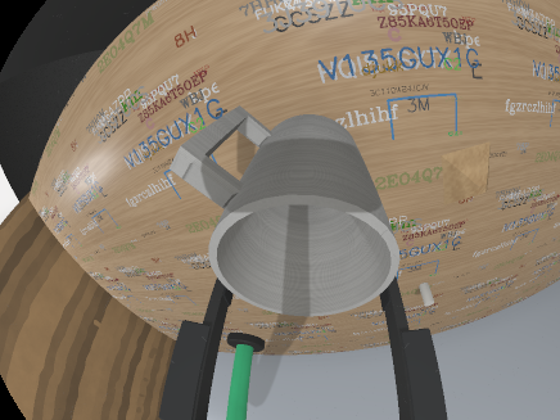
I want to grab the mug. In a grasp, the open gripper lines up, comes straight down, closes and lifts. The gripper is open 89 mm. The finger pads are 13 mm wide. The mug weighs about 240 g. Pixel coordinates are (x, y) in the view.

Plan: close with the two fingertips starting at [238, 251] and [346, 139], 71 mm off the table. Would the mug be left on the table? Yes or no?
No
